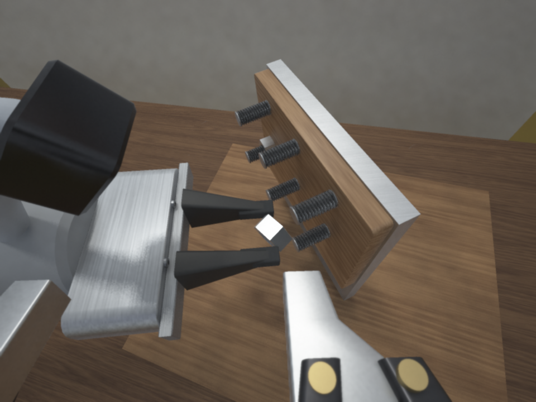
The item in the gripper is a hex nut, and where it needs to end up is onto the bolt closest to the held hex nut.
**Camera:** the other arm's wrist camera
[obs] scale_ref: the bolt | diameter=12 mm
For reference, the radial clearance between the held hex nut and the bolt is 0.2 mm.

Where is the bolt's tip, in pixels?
(293, 216)
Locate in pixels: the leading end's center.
(278, 226)
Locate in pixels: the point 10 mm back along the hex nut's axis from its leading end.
(266, 239)
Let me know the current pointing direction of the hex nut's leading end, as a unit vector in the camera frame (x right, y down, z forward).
[0.69, -0.69, 0.19]
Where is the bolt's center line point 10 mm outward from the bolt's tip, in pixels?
(277, 223)
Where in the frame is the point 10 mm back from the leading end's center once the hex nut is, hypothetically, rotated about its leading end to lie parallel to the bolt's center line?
(262, 233)
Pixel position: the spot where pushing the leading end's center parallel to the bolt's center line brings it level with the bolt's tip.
(294, 219)
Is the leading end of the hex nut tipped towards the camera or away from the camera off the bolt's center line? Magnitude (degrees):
Away, 2°
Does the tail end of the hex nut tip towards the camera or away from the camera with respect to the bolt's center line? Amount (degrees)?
Towards, 2°
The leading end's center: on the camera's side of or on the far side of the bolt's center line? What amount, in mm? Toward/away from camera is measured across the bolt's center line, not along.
Can't tell exactly from this view: somewhere between 7 mm to the camera's side and 5 mm to the far side. A closer look or another angle would help.
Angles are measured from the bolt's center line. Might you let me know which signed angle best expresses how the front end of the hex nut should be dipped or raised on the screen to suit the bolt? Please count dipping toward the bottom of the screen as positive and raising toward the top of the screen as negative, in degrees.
+21°
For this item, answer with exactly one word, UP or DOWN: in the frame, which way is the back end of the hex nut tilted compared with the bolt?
DOWN
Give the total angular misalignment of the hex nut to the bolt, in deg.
21°
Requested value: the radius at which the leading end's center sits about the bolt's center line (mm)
2 mm
